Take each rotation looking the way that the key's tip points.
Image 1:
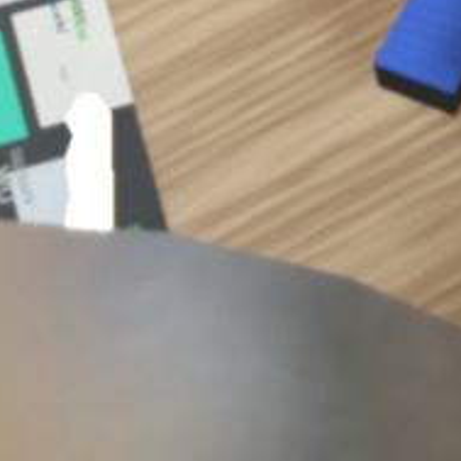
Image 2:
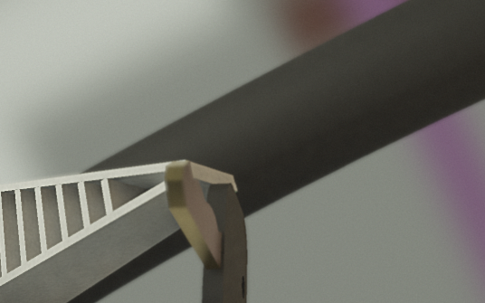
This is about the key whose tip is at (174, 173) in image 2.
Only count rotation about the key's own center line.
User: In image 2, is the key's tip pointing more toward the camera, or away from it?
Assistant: toward

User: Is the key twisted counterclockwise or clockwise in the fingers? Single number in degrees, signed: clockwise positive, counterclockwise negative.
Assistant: -16

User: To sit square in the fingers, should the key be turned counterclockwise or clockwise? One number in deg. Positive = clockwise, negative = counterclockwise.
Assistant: 16
